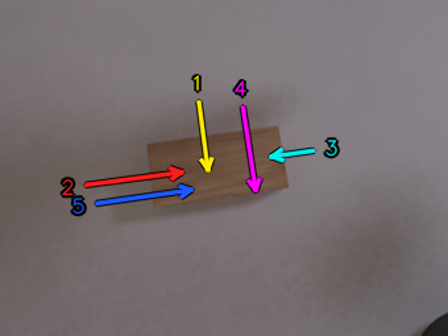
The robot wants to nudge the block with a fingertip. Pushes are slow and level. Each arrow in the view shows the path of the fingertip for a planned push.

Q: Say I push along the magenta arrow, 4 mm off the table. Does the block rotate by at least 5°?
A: Yes
